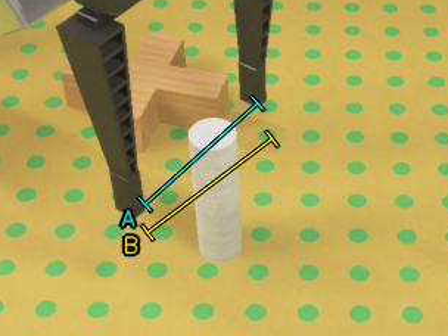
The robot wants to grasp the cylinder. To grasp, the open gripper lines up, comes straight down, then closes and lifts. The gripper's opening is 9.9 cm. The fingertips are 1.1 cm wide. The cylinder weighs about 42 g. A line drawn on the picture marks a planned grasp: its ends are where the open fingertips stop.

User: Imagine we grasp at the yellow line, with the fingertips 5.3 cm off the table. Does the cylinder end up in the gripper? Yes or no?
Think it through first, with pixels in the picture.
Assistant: Open fingertips: (147, 232) and (272, 138)
Way in: clear.
The fingers overlap it by 3.8 cm from their tips.
Width at the pads: 2.5 cm
Once gripped, the pads press on it head-on.
Weight: about 42 g
Center of mass: (216, 192), 0.2 cm horizontally from the middle of where it's gripped
The pads can hold that.
Answer: Yes
